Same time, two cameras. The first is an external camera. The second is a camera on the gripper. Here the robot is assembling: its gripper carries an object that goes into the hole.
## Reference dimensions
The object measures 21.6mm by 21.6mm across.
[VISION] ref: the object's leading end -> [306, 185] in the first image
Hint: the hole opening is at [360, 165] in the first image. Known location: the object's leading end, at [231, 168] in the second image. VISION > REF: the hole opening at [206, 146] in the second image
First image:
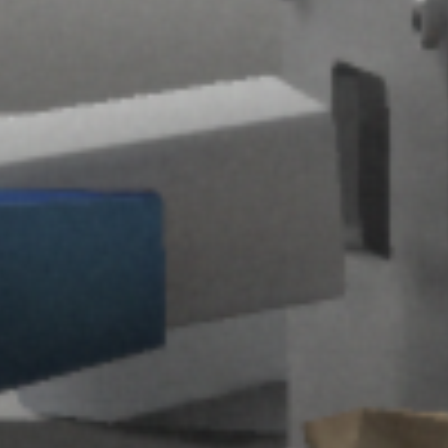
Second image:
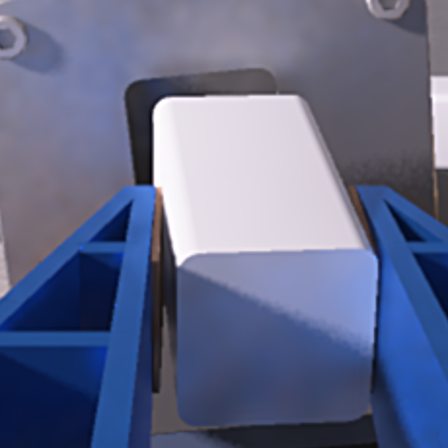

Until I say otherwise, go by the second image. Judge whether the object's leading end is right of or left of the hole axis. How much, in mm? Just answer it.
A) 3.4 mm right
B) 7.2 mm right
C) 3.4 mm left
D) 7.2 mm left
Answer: A

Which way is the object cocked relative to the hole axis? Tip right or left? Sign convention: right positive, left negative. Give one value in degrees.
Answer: -4

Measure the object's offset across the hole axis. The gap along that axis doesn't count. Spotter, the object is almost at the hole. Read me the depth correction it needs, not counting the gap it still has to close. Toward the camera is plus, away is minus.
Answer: +1.1 mm

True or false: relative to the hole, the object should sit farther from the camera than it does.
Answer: False

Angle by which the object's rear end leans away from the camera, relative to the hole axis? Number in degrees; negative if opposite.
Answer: 5

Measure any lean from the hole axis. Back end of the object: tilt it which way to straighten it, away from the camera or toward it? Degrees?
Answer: Toward the camera, 5°

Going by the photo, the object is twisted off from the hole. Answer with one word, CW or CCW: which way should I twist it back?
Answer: CCW
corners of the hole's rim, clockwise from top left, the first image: [331, 57], [388, 79], [391, 278], [334, 248]
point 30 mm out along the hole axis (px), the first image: [100, 181]
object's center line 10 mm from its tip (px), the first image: [221, 199]
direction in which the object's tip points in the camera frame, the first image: [0.92, -0.13, 0.38]
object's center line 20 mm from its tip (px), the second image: [246, 227]
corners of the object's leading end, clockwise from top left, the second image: [154, 98], [309, 94], [304, 235], [155, 239]
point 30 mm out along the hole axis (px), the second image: [207, 215]
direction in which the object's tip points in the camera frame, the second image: [-0.08, -0.39, 0.92]
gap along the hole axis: 7.4 mm
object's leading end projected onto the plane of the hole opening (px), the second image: [229, 153]
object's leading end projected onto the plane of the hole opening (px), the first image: [369, 181]
